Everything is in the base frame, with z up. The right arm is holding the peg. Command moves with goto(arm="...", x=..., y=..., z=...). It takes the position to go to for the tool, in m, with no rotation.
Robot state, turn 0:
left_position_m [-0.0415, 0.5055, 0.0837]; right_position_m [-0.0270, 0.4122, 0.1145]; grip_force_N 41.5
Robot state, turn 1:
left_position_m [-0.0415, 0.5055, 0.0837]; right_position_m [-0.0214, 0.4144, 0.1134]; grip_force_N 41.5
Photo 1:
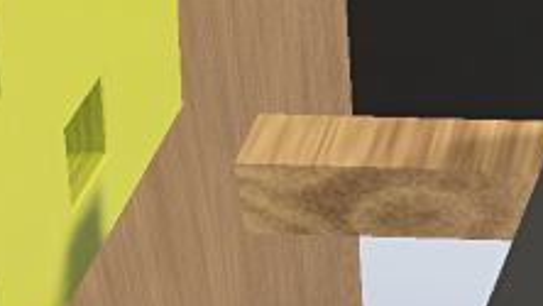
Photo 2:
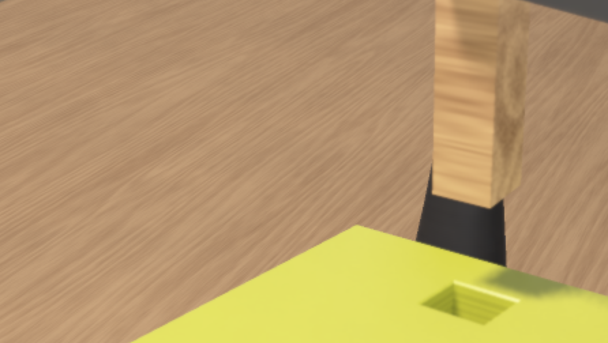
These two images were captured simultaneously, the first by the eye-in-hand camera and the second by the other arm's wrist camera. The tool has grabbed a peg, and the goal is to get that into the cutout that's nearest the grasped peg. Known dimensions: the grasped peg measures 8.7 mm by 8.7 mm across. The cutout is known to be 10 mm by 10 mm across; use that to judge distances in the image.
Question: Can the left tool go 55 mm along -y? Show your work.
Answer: Now at [-0.0415, 0.5055, 0.0837]
Move by [0.0000, -0.0550, 0.0000]
x: -0.0415 + 0.0000 = -0.0415
y: 0.5055 - 0.0550 = 0.4505
z: 0.0837 + 0.0000 = 0.0837
Final answer: goto(arm="left", x=-0.0415, y=0.4505, z=0.0837)

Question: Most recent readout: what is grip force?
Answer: 41.5 N

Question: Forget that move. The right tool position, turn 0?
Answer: [-0.0270, 0.4122, 0.1145]

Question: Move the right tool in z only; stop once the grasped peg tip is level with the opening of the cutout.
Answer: goto(arm="right", x=-0.0214, y=0.4144, z=0.0974)
